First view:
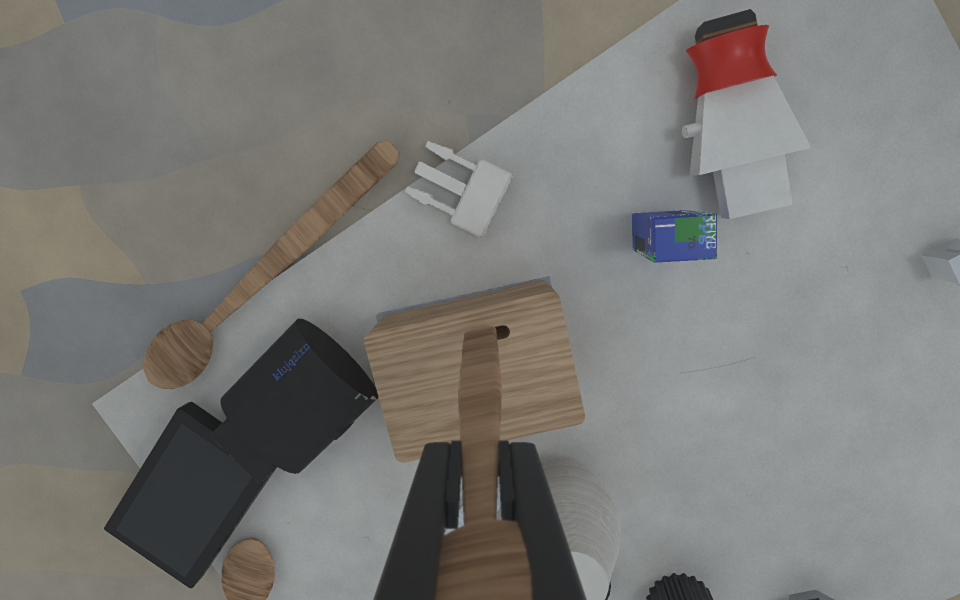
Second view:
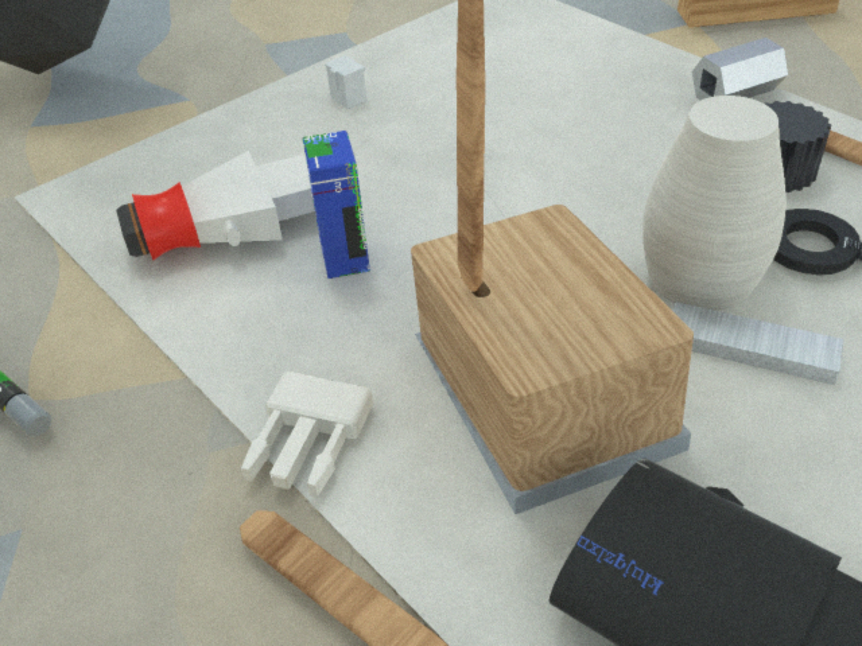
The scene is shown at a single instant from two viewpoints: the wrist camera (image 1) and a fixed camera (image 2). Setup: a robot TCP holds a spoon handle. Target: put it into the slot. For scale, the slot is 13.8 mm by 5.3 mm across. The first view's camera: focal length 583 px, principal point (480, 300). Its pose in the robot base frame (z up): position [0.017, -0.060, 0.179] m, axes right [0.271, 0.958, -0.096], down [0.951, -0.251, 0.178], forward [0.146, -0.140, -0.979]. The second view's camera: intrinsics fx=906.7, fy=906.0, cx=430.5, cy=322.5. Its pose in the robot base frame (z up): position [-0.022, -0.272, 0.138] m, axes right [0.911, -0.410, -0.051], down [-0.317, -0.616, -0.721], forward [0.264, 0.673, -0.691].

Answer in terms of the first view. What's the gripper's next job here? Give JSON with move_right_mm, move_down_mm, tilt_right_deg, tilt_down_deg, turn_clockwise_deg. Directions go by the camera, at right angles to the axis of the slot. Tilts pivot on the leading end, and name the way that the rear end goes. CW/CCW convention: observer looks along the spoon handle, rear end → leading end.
{"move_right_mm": 4.8, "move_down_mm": 2.4, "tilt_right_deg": 0, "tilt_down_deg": -4, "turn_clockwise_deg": -1}

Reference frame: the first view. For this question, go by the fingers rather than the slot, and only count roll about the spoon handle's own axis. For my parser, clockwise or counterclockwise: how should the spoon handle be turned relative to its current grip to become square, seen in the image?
clockwise
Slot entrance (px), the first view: (492, 334)
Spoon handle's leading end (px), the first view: (480, 330)
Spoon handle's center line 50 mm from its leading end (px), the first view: (480, 376)
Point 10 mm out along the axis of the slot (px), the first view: (492, 340)
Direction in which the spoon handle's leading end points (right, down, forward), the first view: [0.00, -0.22, 0.98]
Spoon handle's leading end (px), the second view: (469, 284)
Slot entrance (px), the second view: (475, 284)
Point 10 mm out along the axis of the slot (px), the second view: (474, 256)
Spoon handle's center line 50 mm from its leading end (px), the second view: (470, 124)
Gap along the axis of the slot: 4.0 mm
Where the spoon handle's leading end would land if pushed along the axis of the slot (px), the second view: (470, 295)
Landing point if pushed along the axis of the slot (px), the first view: (480, 328)

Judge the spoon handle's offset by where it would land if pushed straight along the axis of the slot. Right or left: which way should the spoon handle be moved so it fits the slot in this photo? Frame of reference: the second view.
right
